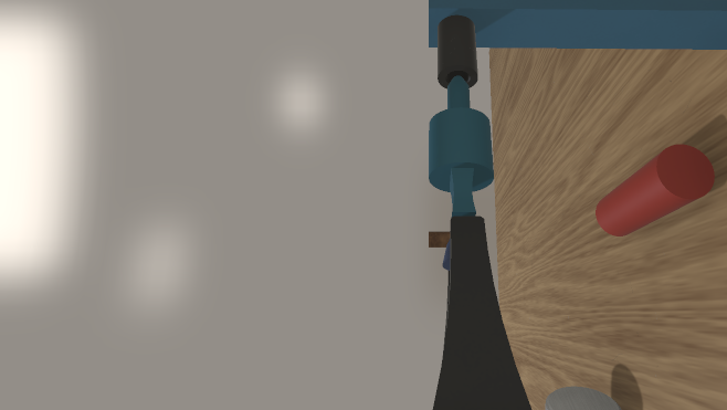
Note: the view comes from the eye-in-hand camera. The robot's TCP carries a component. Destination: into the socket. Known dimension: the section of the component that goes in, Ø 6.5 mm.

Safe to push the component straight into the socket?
Yes. It's lined up and straight, so slide it straight in.
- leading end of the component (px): (457, 78)
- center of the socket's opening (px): (457, 78)
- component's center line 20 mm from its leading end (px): (459, 135)
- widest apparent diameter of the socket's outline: 23 px
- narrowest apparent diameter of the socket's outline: 14 px
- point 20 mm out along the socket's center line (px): (459, 134)
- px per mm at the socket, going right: 3.4
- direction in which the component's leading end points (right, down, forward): [0.00, -0.82, 0.57]
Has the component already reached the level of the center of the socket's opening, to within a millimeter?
yes
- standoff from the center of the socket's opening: 0.1 mm
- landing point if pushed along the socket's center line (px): (457, 78)
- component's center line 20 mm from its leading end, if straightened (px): (459, 135)
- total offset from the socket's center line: 0.0 mm
